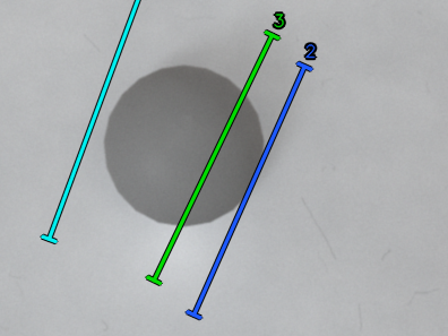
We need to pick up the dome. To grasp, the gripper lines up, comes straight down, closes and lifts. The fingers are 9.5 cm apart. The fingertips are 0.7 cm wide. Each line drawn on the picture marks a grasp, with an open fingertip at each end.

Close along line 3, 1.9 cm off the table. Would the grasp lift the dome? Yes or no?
No
